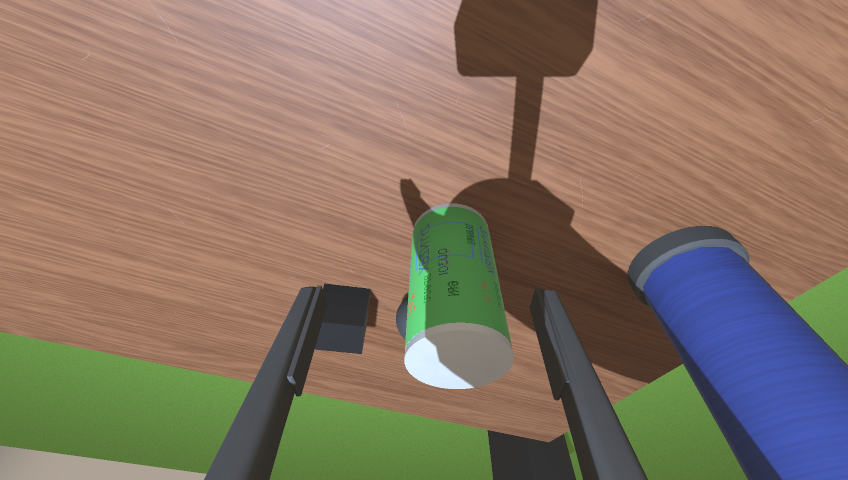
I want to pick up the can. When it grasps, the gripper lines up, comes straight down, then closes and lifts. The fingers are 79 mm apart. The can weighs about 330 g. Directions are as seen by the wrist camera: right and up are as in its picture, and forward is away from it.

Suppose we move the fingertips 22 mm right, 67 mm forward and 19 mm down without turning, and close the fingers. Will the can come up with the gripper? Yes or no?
No

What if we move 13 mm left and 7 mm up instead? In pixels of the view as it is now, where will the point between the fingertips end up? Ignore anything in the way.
[394, 276]

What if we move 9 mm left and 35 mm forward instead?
[409, 284]

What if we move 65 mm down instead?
[428, 466]

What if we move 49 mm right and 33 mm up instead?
[557, 210]
